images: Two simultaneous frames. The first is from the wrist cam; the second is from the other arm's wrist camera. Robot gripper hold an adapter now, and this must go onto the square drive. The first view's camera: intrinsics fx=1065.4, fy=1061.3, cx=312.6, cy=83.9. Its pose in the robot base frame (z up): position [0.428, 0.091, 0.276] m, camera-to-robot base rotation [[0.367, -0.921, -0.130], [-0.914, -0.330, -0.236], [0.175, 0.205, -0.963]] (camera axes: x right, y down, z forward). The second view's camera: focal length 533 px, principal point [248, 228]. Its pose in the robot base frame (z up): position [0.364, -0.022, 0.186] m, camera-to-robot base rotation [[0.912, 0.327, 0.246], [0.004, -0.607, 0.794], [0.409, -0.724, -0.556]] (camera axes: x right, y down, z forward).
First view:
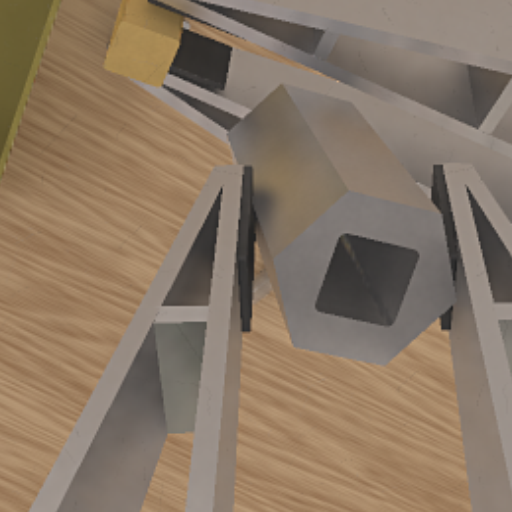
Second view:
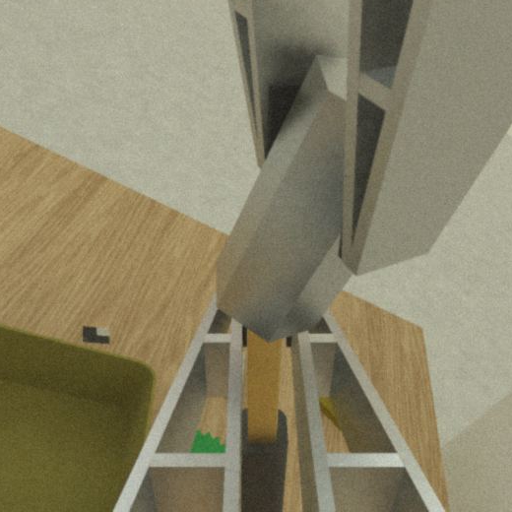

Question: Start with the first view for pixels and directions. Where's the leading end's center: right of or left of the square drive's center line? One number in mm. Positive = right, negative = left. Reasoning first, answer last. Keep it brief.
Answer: Leading end at [296, 151], square drive at [141, 55]
Gap along the axis ≈ 8.8 mm
Pushed straight on, it lands at [296, 117]
Its miss has a component of 161.2 px right
Scale that way ≈ 6.4 px/mm
Offset = 161.2 / 6.4 = 25.2 mm
Answer: 25.2
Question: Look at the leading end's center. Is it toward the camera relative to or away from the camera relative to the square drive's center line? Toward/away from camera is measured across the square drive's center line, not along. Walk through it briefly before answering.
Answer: The first view: leading end at [296, 151], square drive at [141, 55]
The second view: leading end at [263, 296], square drive at [266, 244]
Let g be the gap along the axis, d the offset away from the first view's camera, and s the offset to the right in the first view
s ≈ 25.2 mm
In the first view it looks 9.2 mm out along the axis: 0.56 g + 0.82 d - 0.11 s = 9.2
In the second view it looks -10.0 mm out along the axis: 0.78 g - 0.2 d - 0.6 s = -10.0
Solving: g = 8.8 mm, d = 8.6 mm
Answer: Away
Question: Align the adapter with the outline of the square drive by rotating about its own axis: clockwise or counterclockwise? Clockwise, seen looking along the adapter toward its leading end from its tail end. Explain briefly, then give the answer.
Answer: Across its leading end, its midline runs from [276, 209] to [316, 92]
Matched to the square drive, that would run from [273, 208] to [319, 93]
So it's rolled about 3° counterclockwise
Answer: Clockwise
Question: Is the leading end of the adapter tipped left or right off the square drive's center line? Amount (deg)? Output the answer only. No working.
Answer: 8° left
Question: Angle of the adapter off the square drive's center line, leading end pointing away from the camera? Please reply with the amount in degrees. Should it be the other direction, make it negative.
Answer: 20
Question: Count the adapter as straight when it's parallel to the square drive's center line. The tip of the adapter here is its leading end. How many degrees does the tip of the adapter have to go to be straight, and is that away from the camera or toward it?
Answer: 20°, toward the camera
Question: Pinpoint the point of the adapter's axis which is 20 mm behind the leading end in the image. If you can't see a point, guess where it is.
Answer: [322, 199]
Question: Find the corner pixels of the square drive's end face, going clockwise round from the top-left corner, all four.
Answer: [121, 20], [181, 41], [160, 88], [102, 68]
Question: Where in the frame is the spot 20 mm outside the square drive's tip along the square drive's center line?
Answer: [123, 133]
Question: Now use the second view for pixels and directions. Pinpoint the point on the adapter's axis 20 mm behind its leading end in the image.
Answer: [307, 221]
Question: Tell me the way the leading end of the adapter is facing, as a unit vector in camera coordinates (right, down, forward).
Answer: [-0.36, 0.72, 0.60]
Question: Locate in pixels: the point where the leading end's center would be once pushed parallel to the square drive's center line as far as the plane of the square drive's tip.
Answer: [262, 327]
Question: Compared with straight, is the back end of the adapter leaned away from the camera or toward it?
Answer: Toward the camera
